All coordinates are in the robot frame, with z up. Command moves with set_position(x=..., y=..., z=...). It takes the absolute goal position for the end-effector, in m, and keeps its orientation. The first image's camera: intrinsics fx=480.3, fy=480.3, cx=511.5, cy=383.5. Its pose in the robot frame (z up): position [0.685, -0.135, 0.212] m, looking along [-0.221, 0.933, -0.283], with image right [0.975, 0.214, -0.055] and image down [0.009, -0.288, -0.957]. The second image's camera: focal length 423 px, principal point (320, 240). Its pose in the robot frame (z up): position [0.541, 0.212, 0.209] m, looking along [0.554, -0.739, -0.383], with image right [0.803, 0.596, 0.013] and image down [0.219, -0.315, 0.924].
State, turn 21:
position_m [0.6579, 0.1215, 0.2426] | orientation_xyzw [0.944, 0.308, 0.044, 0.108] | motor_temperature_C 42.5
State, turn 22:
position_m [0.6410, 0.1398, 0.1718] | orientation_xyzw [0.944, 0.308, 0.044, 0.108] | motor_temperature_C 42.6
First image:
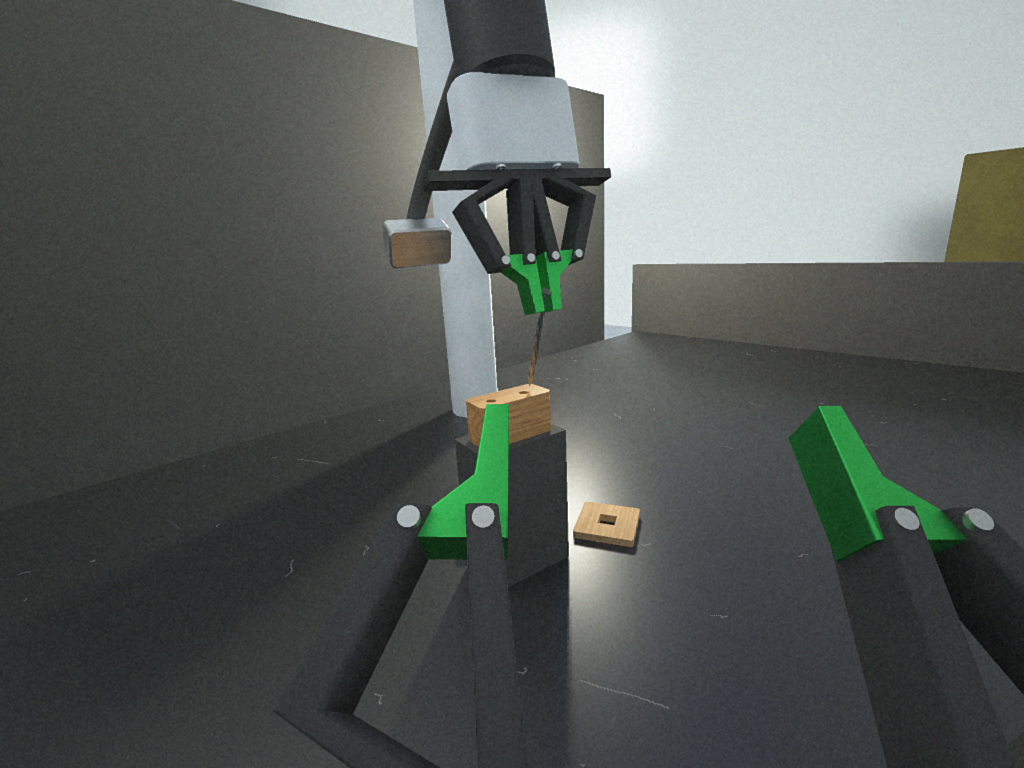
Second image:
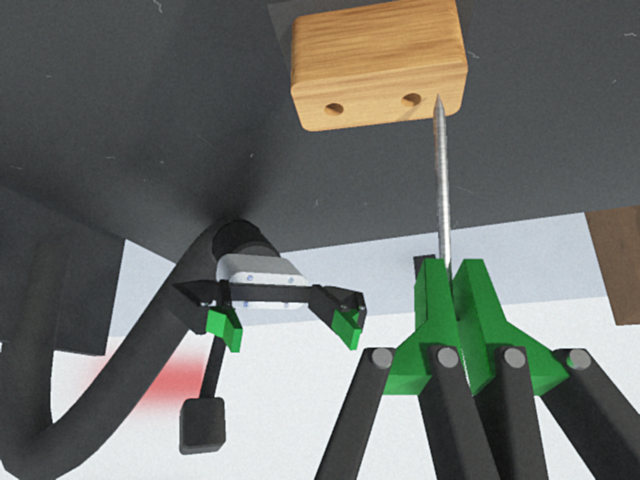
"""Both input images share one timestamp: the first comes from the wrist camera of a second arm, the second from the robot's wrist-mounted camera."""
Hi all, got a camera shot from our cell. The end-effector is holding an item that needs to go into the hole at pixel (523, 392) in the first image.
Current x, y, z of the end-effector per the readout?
[0.6410, 0.1398, 0.1718]
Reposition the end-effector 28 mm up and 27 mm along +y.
set_position(x=0.6410, y=0.1668, z=0.1998)
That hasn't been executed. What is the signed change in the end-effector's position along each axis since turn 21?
[-0.0169, 0.0183, -0.0708]
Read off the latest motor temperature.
42.6 C
